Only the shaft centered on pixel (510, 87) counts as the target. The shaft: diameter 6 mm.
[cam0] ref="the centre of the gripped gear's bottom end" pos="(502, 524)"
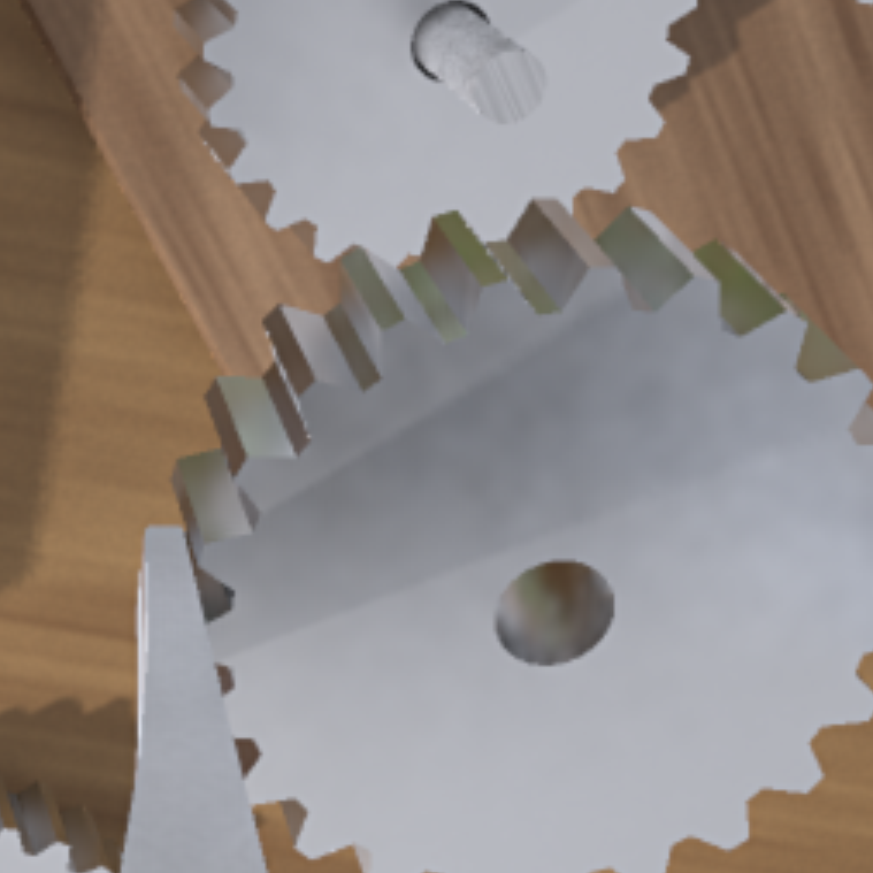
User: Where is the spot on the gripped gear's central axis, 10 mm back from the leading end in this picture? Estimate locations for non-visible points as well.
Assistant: (545, 597)
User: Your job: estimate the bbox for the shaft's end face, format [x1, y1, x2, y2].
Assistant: [474, 50, 546, 123]
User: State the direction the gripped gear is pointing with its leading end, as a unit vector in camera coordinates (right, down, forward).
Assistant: [-0.01, -0.47, 0.88]
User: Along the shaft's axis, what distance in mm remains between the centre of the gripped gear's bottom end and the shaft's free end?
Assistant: 51 mm
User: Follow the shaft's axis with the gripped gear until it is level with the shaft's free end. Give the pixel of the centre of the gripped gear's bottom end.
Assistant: (292, 259)
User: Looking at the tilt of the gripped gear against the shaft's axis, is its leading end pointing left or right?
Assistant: Right
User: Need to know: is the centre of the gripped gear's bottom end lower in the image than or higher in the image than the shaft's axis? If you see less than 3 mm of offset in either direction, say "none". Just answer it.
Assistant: Lower
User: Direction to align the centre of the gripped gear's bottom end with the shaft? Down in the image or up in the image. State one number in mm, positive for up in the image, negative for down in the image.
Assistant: 14
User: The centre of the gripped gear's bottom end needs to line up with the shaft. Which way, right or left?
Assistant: Right
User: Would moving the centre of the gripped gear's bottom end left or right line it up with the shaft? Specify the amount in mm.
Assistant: 17 mm right
